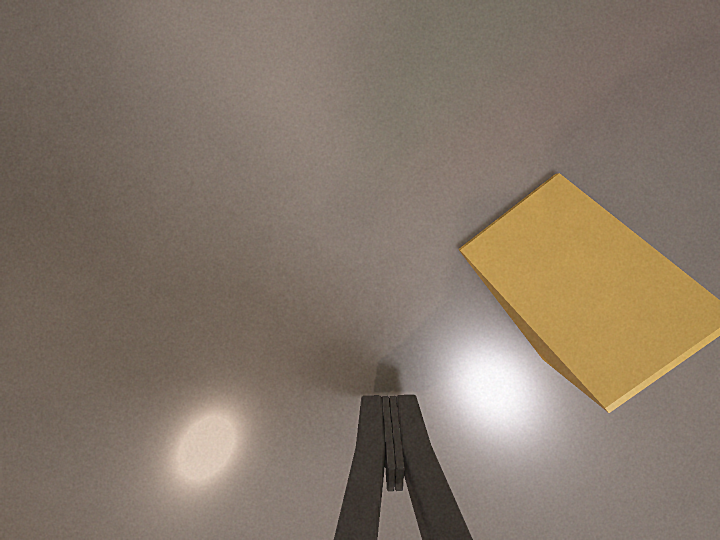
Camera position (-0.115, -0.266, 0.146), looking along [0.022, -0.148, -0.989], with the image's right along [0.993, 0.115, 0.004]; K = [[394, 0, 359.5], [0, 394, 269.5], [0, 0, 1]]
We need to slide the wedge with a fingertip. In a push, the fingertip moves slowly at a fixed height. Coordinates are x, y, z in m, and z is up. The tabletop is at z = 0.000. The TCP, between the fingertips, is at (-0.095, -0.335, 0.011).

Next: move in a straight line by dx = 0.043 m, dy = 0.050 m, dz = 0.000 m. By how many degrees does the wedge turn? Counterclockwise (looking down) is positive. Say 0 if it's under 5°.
-21

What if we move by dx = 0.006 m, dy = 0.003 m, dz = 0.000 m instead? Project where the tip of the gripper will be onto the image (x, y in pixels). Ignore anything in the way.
(405, 399)
